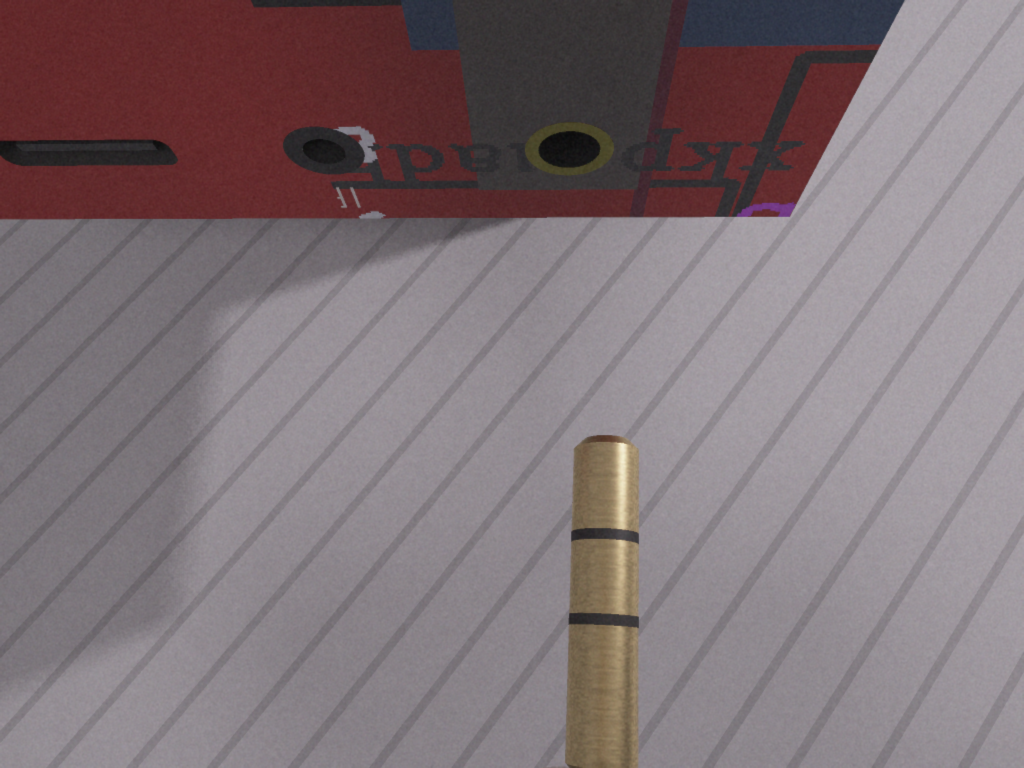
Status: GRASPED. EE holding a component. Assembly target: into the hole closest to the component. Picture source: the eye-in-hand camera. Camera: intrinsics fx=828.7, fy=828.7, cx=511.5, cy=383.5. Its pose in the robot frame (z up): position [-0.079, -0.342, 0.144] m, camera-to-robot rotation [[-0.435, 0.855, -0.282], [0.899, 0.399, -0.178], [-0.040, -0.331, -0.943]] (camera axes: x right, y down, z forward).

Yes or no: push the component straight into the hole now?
No. Shift the component 3.6 mm left and 0.6 mm away from the camera. Then guide it straight in.
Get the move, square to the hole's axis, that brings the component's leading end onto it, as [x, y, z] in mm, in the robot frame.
[1.5, -3.2, -0.8]
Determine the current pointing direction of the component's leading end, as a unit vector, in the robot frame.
[-0.92, -0.39, 0.02]
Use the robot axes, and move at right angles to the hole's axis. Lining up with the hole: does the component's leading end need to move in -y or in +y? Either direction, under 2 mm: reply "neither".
-y
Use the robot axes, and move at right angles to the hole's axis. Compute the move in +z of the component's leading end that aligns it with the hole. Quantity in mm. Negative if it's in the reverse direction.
-0.8
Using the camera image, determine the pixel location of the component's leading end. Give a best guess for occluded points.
(606, 440)
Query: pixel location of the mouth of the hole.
(569, 149)
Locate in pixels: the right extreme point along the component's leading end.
(629, 441)
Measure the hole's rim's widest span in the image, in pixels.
62
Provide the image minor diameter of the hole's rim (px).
37
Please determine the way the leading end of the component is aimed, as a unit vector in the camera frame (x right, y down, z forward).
[0.05, -0.95, 0.31]
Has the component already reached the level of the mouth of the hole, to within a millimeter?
No
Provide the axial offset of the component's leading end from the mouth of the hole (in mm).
34.1
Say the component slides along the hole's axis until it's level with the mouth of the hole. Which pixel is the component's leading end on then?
(601, 145)
